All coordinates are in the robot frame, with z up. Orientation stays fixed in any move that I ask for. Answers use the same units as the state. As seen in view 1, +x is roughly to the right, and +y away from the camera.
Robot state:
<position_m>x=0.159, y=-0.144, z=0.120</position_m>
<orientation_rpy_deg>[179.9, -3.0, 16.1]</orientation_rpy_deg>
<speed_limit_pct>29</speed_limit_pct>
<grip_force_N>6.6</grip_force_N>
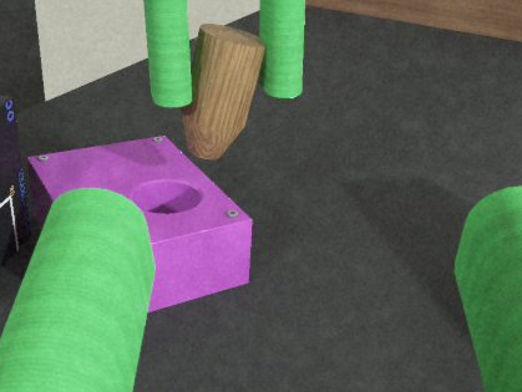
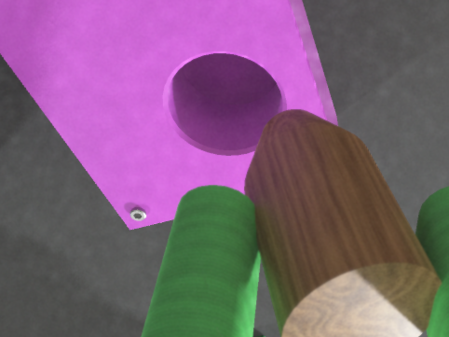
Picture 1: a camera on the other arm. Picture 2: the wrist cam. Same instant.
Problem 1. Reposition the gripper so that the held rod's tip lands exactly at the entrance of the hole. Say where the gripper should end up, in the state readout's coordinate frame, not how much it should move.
x=0.145, y=-0.151, z=0.104
